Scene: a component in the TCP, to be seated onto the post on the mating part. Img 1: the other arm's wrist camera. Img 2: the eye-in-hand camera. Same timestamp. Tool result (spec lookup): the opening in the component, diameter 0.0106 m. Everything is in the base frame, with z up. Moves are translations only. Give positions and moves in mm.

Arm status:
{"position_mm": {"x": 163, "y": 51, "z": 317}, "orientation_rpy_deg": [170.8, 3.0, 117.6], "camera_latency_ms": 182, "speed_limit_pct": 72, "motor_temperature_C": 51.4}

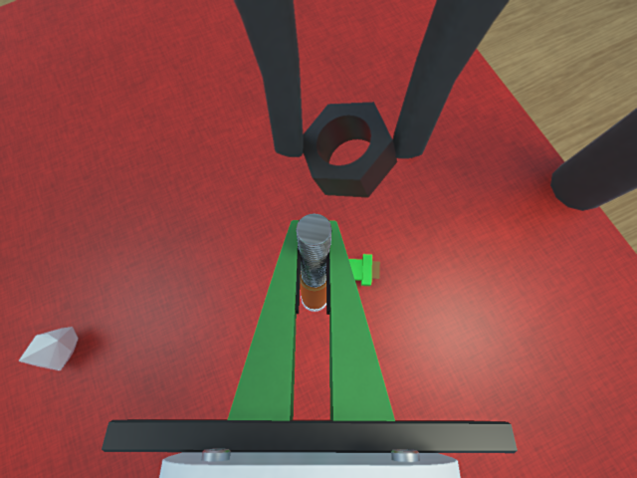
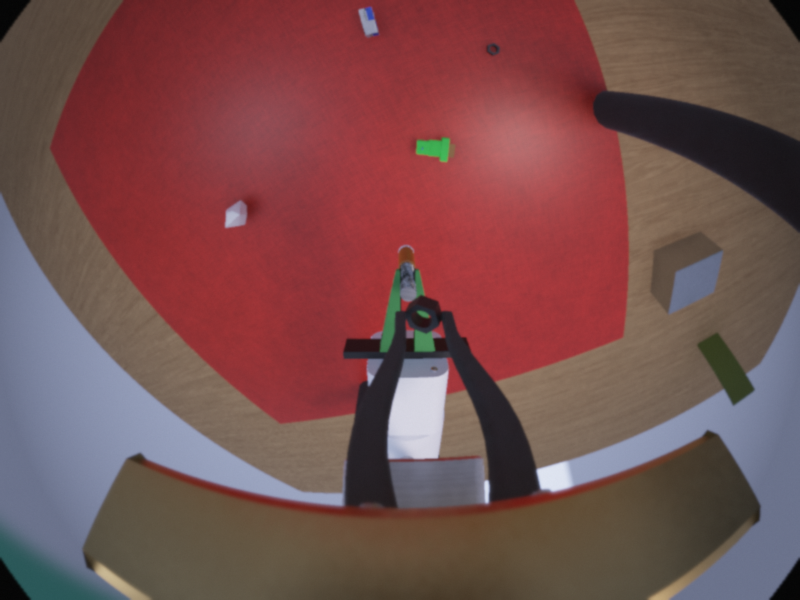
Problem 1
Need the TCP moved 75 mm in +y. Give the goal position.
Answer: {"x": 163, "y": 126, "z": 317}
